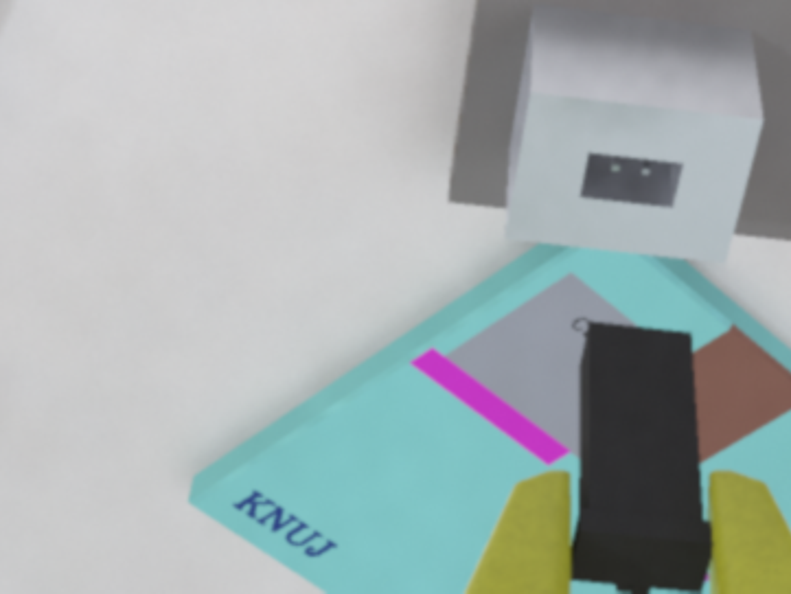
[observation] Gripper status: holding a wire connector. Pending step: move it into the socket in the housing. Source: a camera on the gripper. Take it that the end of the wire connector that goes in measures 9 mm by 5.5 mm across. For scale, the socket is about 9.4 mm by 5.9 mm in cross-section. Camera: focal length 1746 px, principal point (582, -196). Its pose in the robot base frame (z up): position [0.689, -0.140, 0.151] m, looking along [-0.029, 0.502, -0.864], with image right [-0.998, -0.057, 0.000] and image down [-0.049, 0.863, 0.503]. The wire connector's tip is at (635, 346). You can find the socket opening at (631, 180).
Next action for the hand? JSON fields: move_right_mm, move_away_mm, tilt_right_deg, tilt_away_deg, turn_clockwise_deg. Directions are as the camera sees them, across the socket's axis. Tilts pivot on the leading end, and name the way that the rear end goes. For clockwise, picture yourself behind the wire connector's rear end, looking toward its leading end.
{"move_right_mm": 0.2, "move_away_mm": 0.0, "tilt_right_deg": 0, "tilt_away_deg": 0, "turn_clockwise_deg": 0}

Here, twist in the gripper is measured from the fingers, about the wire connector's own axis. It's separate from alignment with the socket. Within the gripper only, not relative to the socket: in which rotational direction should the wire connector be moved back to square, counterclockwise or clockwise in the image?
Counterclockwise

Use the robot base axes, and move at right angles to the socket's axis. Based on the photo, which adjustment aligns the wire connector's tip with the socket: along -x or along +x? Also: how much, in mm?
-x, 0.2 mm

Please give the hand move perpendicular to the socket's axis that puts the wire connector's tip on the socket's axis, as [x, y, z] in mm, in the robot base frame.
[-0.2, -0.1, 0.0]

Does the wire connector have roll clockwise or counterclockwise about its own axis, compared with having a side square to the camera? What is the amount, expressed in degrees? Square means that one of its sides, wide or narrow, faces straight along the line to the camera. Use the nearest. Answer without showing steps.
Clockwise, 11°

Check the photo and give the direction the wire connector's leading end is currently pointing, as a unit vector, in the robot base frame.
[0.00, 0.00, -1.00]

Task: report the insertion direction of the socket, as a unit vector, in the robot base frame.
[0.00, 0.00, -1.00]

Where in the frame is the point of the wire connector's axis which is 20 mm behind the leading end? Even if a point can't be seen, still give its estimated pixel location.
(640, 544)

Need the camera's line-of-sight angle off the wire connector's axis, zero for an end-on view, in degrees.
47°

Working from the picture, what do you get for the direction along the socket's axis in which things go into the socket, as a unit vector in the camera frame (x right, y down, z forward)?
[0.00, -0.50, 0.86]

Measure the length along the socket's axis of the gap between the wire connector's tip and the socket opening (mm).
21.1 mm

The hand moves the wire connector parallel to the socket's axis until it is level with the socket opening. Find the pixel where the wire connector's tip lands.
(629, 180)

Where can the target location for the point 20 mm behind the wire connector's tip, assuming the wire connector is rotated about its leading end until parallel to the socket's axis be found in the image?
(641, 544)

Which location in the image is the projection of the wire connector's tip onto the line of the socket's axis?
(636, 346)
